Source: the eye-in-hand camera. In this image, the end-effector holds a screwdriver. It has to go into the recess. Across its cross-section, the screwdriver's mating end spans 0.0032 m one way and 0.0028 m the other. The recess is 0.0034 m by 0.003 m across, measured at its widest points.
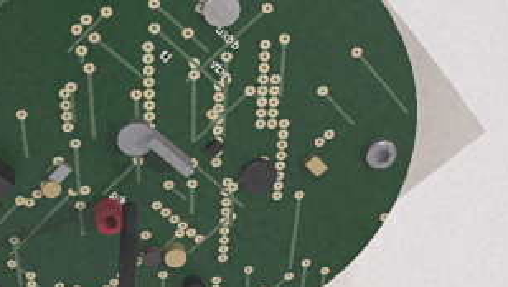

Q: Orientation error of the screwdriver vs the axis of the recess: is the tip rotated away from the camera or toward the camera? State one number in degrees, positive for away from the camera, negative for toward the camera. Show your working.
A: Tip at (129, 206)
20 mm back along its center line: (128, 266)
If it were straight, that would be at (138, 267)
The difference has a component of 1.7 px toward the camera
At about 4.64 px/mm, that's 1.7 / 4.64 = 0.4 mm
Its rear end leans asin(0.4 / 20) = 1° that way, so its tip points away from the camera
Answer: 1
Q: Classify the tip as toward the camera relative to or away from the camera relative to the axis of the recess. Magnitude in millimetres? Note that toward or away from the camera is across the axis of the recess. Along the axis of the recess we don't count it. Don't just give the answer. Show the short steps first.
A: Tip at (129, 206), recess at (110, 223)
Gap along the axis ≈ 0.3 mm
Pushed straight in, it lands at (129, 205)
Its miss has a component of 14.9 px toward the camera
Scale that way ≈ 4.29 px/mm
Offset = 14.9 / 4.29 = 3.5 mm
Answer: toward, 3.5 mm
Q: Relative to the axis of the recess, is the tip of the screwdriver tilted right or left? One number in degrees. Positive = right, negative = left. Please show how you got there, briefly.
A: Tip at (129, 206)
20 mm back along its center line: (128, 266)
If it were straight, that would be at (138, 267)
The difference has a component of 10.8 px left
At about 5.81 px/mm, that's 10.8 / 5.81 = 1.9 mm
Its rear end leans asin(1.9 / 20) = 5° that way, so its tip points right
Answer: 5
